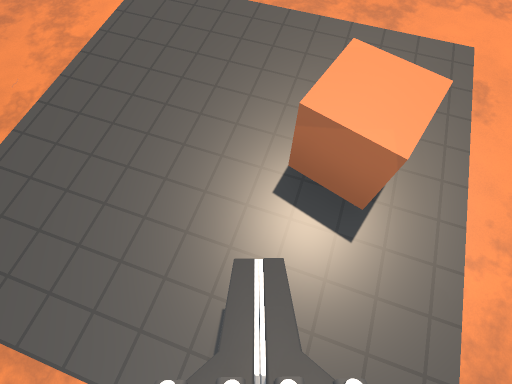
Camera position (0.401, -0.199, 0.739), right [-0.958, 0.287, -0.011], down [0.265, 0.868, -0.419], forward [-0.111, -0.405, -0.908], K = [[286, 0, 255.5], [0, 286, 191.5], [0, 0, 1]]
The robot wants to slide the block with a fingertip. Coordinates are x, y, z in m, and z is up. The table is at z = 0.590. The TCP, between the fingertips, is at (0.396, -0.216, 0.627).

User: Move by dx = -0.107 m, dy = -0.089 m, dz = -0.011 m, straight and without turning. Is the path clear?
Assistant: No

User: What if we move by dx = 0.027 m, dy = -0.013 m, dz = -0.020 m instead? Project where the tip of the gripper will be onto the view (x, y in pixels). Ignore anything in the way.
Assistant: (194, 267)

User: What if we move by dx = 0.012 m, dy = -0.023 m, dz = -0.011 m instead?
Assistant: (217, 232)

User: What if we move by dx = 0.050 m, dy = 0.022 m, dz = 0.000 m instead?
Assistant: (134, 379)
